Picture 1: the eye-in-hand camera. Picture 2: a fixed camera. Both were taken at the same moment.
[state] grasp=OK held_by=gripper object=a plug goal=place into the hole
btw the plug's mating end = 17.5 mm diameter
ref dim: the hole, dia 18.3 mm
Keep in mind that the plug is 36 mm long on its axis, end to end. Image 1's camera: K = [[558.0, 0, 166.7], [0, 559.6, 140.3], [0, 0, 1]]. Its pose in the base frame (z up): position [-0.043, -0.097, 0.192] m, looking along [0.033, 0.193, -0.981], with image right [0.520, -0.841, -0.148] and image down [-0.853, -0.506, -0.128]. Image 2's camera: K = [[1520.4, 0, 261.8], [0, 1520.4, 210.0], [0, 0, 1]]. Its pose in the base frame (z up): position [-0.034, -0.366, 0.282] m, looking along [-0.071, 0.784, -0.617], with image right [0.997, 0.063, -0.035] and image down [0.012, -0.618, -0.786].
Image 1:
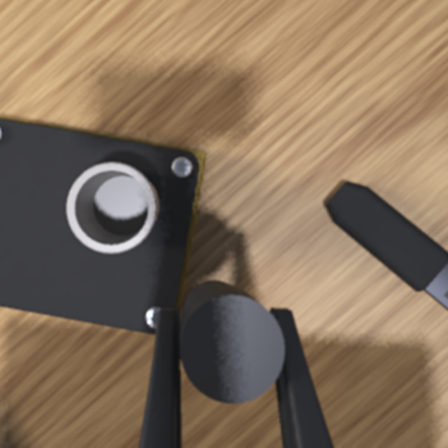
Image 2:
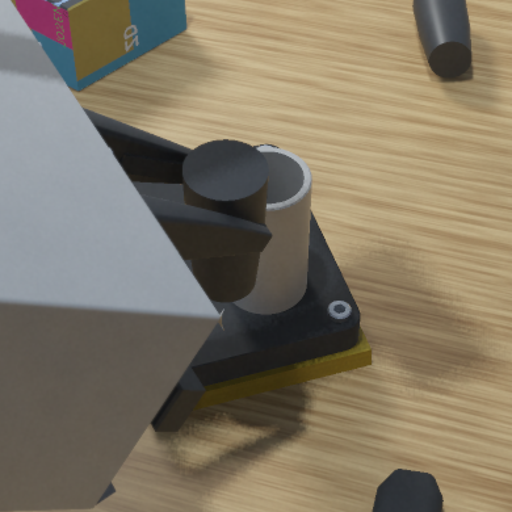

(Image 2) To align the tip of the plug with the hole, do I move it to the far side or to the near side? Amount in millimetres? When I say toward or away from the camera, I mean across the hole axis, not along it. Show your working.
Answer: Tip at [225, 279], hole at [267, 177]
Gap along the axis ≈ 0.2 mm
Pushed straight in, it lands at [225, 279]
Its miss has a component of 102.6 px to the near side
Scale that way ≈ 3.06 px/mm
Offset = 102.6 / 3.06 = 33.5 mm
Answer: 33.5 mm to the far side
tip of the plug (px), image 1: [214, 310]
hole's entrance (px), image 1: [111, 207]
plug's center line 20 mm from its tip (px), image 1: [222, 328]
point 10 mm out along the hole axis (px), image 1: [107, 208]
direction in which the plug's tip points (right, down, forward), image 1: [-0.01, 0.11, 0.99]
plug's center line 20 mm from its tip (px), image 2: [225, 219]
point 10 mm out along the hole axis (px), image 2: [267, 147]
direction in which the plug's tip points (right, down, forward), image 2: [-0.02, 0.69, 0.72]
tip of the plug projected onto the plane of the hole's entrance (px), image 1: [214, 310]
